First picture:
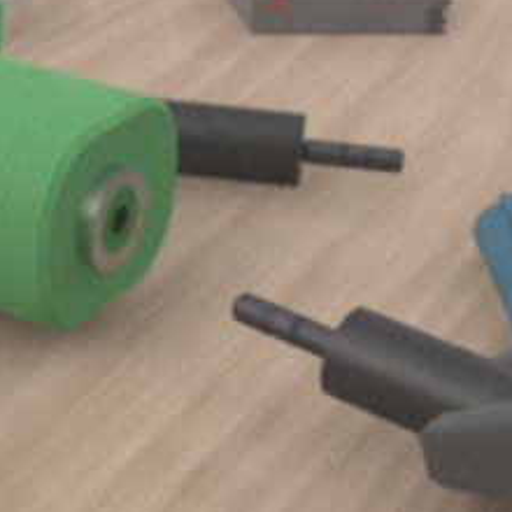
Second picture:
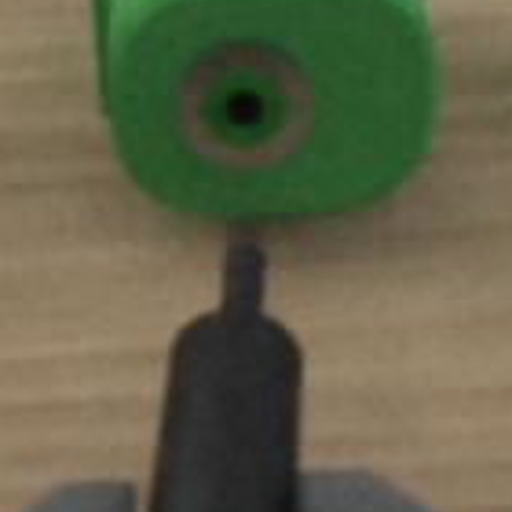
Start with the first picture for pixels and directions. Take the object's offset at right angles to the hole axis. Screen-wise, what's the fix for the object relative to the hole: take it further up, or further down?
Take it further up on the screen.

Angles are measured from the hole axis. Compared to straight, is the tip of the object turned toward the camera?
No

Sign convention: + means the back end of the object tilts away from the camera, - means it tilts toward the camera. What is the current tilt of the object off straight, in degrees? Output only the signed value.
-4

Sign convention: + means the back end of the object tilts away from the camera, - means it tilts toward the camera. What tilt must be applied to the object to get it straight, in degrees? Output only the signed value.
+4

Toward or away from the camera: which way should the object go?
Toward the camera

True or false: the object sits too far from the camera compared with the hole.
True

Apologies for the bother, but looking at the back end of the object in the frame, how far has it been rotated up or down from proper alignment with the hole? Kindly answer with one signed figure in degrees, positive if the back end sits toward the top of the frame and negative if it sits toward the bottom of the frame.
-5°

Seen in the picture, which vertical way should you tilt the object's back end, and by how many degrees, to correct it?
Up, 5°
